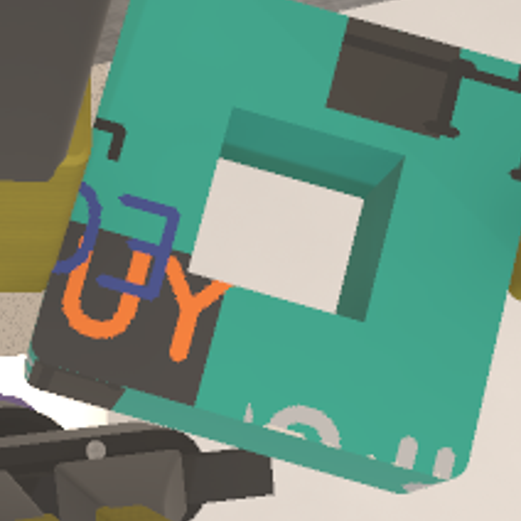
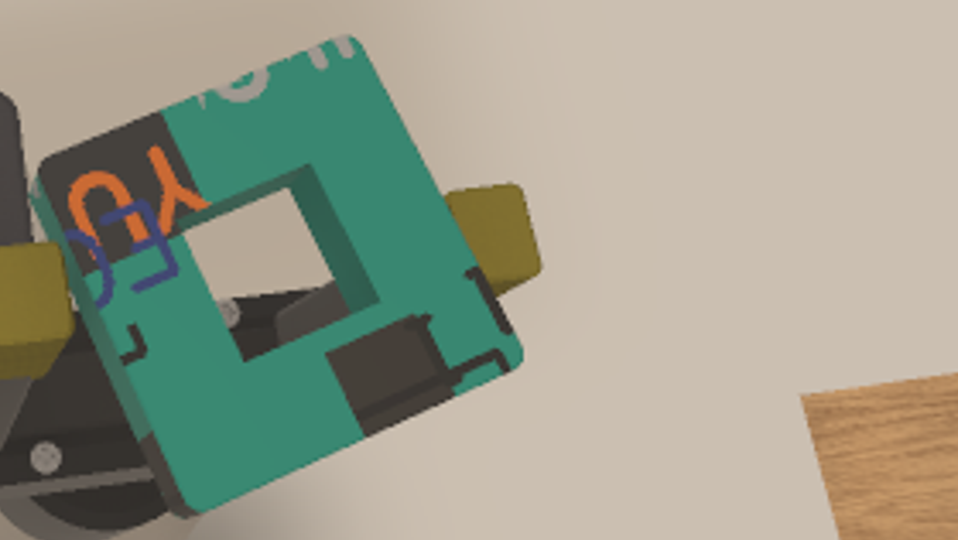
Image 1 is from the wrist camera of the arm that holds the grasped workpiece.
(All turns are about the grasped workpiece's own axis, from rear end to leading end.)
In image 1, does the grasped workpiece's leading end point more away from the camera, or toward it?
Away
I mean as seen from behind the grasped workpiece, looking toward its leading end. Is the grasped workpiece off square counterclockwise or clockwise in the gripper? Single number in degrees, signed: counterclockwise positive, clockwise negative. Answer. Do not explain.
-16
